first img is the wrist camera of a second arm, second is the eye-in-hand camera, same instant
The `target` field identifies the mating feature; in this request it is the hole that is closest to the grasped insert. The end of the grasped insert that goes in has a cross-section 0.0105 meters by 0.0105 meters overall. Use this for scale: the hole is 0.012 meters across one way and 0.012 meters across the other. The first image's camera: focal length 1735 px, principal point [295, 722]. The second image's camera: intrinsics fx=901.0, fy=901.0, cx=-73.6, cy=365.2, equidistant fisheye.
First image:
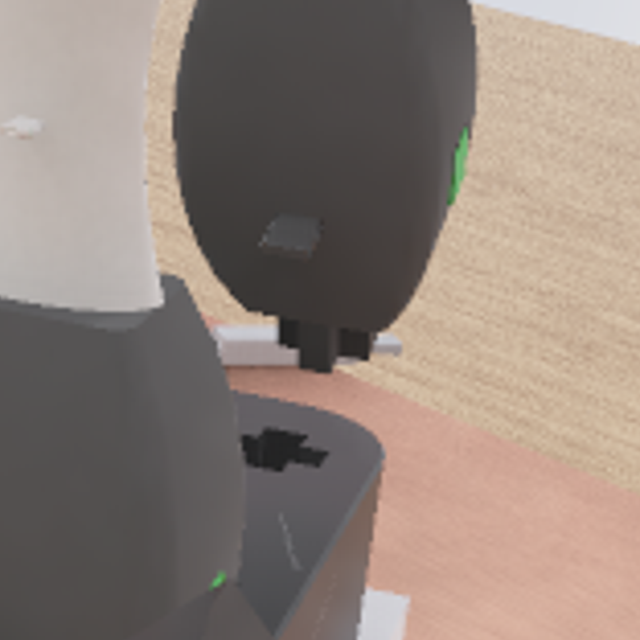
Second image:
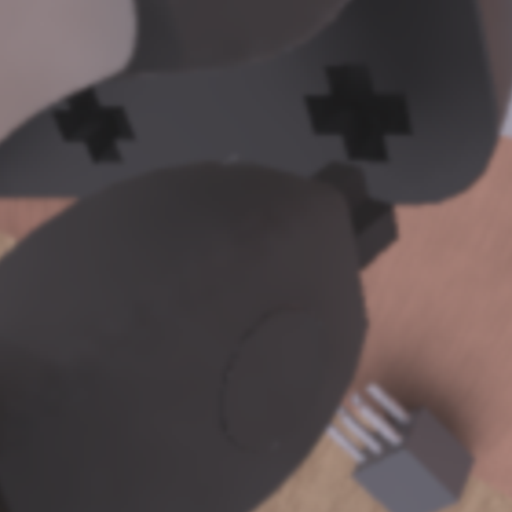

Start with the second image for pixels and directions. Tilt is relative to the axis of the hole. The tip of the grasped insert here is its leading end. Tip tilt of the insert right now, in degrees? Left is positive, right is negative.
-17.8°

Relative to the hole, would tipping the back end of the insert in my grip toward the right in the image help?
Yes

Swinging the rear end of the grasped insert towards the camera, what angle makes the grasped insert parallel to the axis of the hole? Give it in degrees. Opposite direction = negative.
11.5

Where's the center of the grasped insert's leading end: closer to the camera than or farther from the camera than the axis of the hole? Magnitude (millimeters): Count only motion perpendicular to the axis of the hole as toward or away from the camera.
1.4 mm farther

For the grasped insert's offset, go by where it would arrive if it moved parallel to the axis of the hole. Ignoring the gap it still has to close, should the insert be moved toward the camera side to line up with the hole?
Yes

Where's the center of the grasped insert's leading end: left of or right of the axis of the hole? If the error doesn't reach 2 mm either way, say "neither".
right

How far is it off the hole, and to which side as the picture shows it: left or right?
4.9 mm to the right

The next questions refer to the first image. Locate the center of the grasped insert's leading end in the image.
[327, 344]

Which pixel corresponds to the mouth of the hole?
[273, 449]

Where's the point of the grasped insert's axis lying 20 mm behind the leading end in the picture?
[327, 188]

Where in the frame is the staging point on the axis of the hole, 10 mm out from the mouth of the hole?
[283, 365]

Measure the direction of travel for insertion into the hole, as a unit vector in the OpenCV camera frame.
[-0.11, 0.85, 0.52]

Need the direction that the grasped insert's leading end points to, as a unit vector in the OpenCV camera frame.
[0.01, 0.63, 0.78]

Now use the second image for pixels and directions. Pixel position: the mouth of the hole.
[357, 114]

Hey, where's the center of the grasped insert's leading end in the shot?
[358, 208]

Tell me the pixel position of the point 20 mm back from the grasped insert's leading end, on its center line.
[220, 315]

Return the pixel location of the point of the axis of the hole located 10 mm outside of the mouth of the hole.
[329, 161]

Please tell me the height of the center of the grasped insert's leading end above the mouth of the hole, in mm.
12.3

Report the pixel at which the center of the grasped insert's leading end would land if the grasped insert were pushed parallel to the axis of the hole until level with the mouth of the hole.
[390, 146]

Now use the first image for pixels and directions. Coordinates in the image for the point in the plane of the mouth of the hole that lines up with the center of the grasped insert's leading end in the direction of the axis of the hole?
[314, 446]
